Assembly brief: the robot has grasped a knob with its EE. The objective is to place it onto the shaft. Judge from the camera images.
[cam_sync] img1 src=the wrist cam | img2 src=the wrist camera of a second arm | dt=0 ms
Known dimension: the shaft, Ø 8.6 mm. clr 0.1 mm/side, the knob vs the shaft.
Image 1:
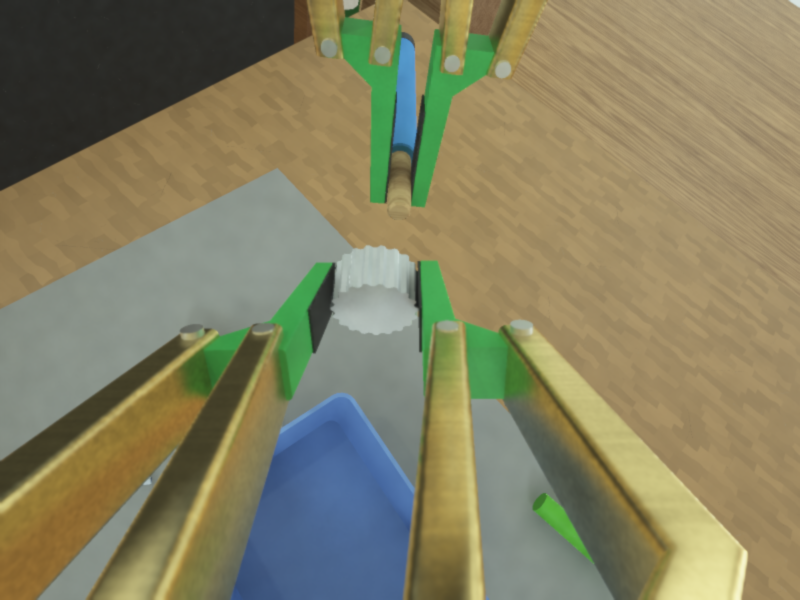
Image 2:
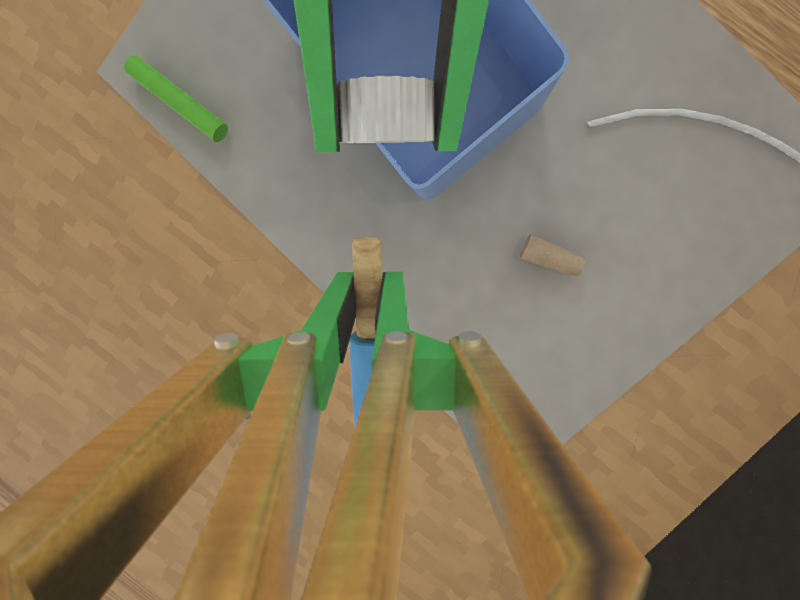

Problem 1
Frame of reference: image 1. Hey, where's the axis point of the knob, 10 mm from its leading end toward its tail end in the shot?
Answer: [375, 298]

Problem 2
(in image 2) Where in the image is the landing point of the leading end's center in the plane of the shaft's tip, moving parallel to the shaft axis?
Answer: [389, 237]

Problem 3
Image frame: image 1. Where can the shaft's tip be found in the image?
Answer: [399, 212]

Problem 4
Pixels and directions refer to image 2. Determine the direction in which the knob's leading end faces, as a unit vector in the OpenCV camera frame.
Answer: [0.01, 0.94, 0.33]

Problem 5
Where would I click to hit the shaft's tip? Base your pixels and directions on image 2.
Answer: [366, 239]

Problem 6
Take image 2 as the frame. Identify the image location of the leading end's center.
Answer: [387, 141]

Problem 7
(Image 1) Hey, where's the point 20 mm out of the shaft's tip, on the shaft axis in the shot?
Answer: [398, 254]

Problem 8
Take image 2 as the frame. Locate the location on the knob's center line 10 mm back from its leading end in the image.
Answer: [386, 102]

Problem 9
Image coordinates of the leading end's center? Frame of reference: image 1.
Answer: [376, 274]

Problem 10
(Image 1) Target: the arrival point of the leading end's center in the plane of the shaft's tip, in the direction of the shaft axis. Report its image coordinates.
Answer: [379, 215]

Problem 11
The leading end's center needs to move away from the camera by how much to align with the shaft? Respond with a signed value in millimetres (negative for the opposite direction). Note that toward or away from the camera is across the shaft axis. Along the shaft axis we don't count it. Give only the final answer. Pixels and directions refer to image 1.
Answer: -1.9

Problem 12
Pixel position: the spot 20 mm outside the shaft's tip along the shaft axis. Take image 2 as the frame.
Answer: [363, 169]
